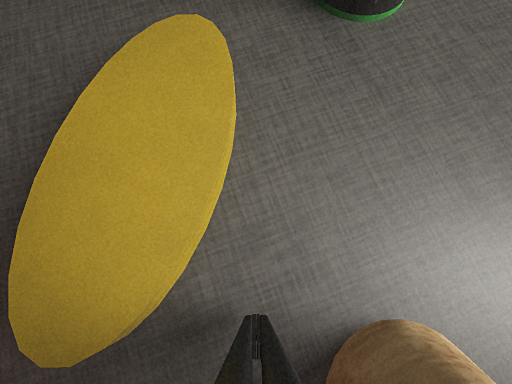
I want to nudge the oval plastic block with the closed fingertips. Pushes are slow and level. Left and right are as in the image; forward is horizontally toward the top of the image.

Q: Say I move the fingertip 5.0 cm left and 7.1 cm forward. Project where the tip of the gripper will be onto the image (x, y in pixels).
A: [163, 175]

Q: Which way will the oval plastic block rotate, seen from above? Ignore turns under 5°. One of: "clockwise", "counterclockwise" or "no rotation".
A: no rotation
